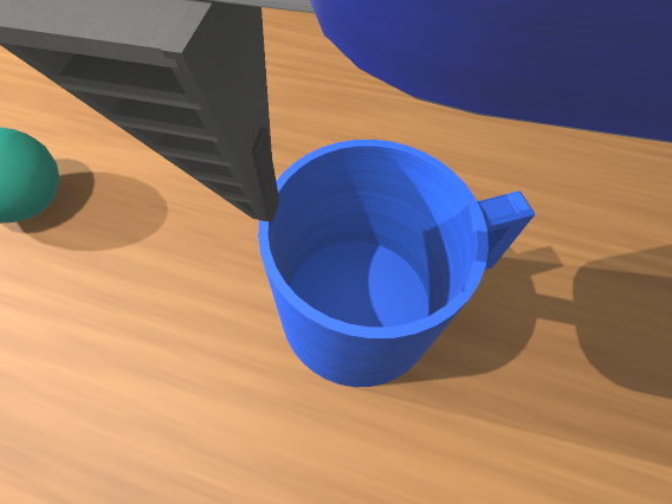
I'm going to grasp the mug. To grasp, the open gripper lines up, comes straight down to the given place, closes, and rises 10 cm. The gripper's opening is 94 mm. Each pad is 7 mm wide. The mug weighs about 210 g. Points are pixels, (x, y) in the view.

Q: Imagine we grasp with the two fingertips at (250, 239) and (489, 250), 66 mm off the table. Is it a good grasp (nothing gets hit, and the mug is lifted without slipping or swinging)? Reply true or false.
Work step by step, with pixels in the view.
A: Way in: clear.
The fingers overlap it by 18 mm from their tips.
Width at the pads: 80 mm
Once gripped, the pads press on it head-on.
Weight: about 210 g
Center of mass: (374, 276), 10 mm horizontally from the middle of where it's gripped
The pads can hold that.
Answer: true
